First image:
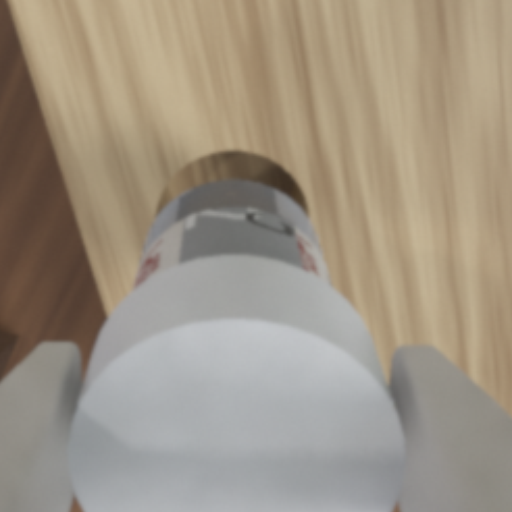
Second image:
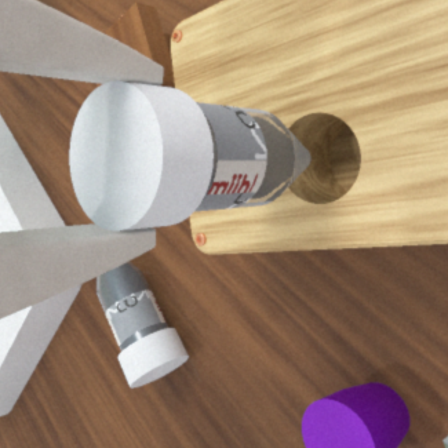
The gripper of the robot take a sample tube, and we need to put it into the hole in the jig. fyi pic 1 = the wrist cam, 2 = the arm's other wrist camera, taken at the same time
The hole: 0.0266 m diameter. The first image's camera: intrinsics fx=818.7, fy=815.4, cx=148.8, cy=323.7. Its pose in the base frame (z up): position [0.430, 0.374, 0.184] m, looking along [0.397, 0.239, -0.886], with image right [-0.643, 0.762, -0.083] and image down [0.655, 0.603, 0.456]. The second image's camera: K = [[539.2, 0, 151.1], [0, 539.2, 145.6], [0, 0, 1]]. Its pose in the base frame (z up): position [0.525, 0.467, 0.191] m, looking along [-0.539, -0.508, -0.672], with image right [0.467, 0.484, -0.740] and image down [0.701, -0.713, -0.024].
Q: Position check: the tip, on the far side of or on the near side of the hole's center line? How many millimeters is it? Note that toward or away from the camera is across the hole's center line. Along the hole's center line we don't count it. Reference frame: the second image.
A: far side, 3.5 mm
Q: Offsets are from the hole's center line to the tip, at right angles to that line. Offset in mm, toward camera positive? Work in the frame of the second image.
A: -3.5 mm
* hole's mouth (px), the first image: (231, 226)
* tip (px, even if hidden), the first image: (230, 212)
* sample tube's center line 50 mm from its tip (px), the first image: (232, 360)
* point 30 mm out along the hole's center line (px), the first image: (232, 301)
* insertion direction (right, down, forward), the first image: [0.08, -0.46, 0.89]
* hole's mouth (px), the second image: (317, 158)
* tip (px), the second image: (301, 158)
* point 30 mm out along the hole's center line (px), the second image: (253, 157)
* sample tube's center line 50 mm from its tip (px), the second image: (180, 156)
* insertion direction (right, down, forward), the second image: [0.74, 0.02, 0.67]
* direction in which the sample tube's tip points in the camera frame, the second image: [0.74, 0.02, 0.67]
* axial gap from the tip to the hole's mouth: 2.8 mm
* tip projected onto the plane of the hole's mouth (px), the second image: (306, 158)
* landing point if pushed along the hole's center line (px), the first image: (230, 206)
